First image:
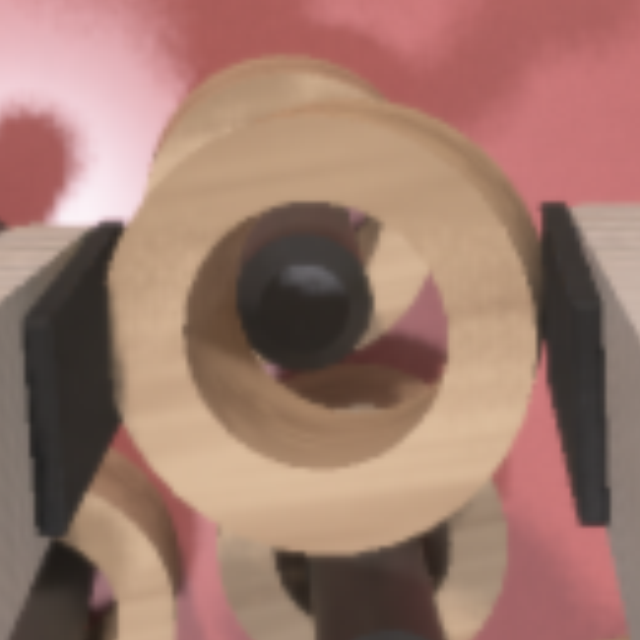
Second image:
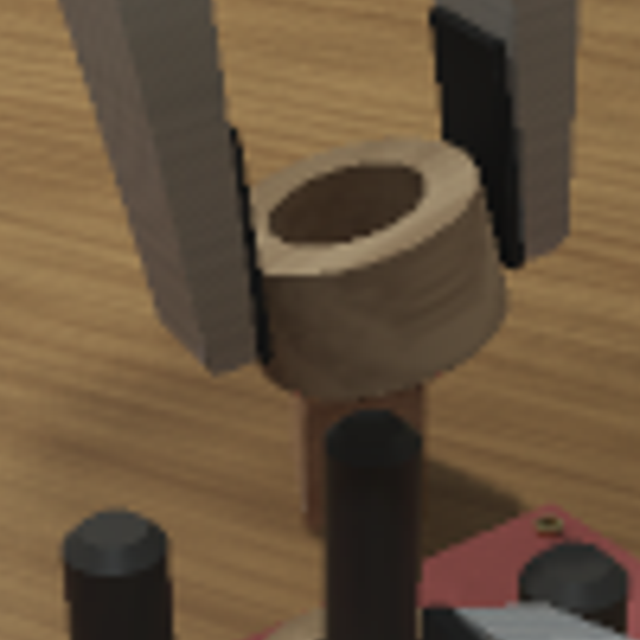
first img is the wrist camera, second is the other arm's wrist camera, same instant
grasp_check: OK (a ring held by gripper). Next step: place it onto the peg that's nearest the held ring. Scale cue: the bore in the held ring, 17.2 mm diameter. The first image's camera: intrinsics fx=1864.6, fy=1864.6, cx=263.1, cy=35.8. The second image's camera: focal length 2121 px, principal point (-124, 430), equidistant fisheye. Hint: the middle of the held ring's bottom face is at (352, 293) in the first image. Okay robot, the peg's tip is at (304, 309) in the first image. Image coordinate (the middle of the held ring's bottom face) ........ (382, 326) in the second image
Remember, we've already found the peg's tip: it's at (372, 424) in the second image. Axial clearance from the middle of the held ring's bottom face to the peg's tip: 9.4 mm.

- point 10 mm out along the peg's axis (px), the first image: (309, 344)
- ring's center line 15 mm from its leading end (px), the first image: (314, 335)
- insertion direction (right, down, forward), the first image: [-0.02, -0.11, 0.99]
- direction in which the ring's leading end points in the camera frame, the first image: [0.21, -0.04, 0.98]
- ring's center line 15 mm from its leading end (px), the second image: (347, 205)
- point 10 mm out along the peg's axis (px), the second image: (371, 342)
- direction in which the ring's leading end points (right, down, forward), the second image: [0.35, 0.81, 0.46]
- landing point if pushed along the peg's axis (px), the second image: (383, 403)
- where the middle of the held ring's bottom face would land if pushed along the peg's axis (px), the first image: (344, 263)

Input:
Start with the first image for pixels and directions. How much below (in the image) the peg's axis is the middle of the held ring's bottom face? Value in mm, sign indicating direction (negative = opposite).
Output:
-3.6

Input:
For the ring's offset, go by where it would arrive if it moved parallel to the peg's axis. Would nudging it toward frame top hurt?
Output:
Yes

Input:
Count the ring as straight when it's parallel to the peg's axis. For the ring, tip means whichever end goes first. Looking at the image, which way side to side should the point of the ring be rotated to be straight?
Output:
Left

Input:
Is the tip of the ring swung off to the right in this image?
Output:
Yes.

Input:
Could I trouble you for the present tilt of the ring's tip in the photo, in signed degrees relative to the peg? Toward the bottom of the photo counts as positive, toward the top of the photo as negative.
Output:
+4°

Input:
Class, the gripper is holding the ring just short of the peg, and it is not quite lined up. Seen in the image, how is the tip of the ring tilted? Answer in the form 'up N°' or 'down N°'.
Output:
down 4°
